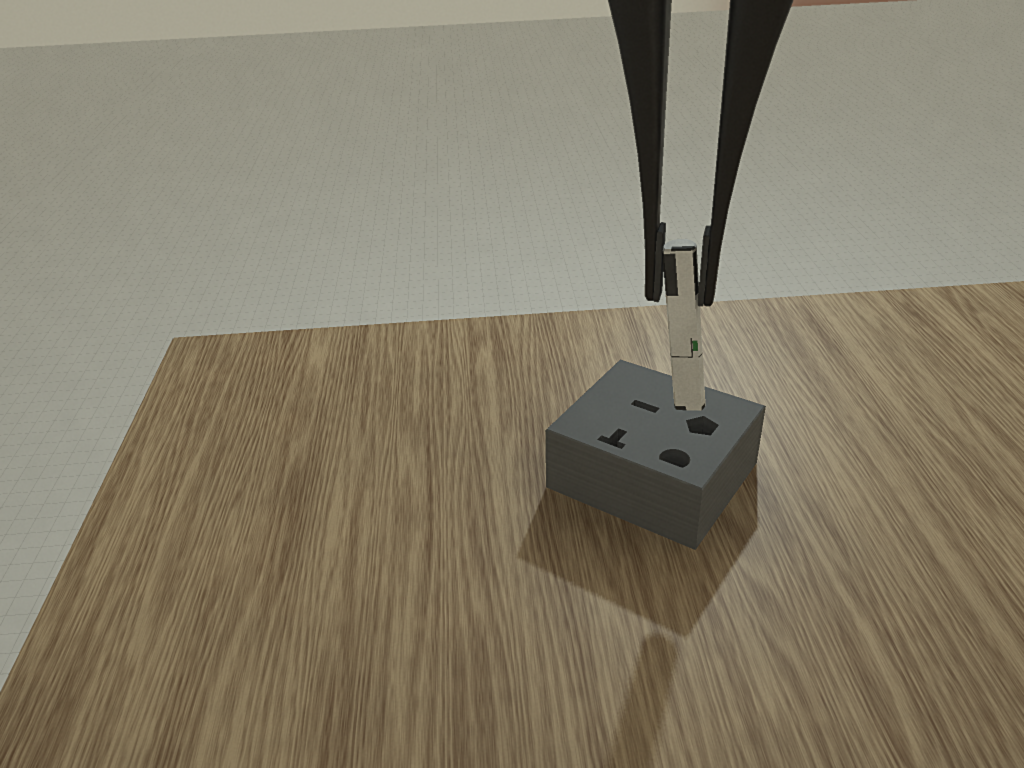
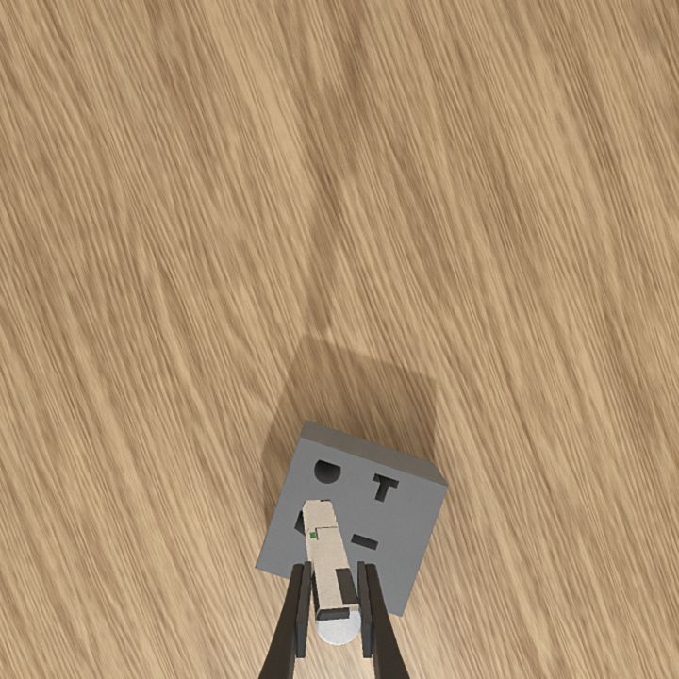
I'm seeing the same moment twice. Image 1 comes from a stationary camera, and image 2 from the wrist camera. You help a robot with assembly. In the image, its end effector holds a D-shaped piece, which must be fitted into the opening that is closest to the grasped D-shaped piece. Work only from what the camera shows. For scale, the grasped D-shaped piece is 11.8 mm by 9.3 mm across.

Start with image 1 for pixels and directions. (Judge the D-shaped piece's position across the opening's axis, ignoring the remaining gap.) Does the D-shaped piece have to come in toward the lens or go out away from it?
in

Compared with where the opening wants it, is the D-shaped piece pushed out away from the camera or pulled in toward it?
Pushed out

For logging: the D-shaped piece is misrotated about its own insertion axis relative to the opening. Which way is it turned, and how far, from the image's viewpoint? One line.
counterclockwise 18.5 degrees

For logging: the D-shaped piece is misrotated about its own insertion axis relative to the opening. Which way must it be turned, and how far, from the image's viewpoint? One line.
clockwise 18.5 degrees

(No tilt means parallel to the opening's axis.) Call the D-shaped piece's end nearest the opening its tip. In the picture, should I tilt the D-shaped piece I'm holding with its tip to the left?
Yes

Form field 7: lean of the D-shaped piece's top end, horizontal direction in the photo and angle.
Left, 7.7°

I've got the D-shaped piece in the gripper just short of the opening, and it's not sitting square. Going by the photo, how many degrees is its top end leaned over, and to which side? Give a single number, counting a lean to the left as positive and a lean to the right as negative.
7.7°

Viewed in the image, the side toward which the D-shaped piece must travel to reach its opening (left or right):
Left
